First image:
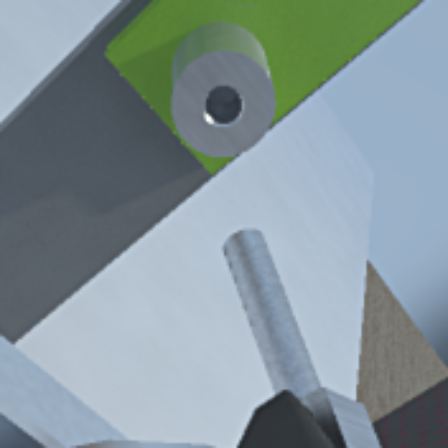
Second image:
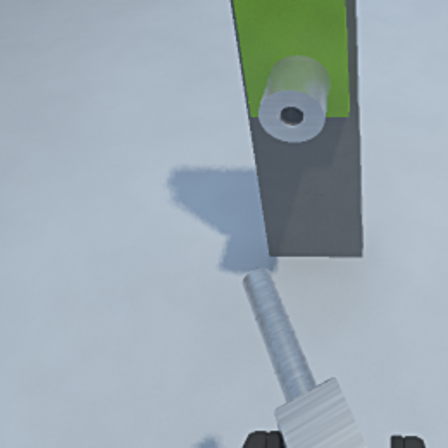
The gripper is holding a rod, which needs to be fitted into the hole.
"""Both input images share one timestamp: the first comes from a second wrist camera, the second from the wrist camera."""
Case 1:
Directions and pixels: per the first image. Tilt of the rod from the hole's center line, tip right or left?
left
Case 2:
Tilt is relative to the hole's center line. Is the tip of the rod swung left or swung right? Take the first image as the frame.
It's swung left.
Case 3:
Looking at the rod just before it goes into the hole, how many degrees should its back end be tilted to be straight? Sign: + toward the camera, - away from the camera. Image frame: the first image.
+28°
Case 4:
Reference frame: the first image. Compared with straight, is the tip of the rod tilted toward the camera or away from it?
The tip is tilted 28° toward the camera.
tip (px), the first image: x=242, y=241
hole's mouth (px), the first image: x=223, y=106
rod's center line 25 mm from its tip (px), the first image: x=296, y=386
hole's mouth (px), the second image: x=291, y=117
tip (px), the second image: x=255, y=276
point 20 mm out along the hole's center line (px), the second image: x=281, y=163
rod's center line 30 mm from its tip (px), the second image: x=307, y=408
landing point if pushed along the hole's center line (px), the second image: x=291, y=116
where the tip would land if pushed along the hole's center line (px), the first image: x=225, y=104
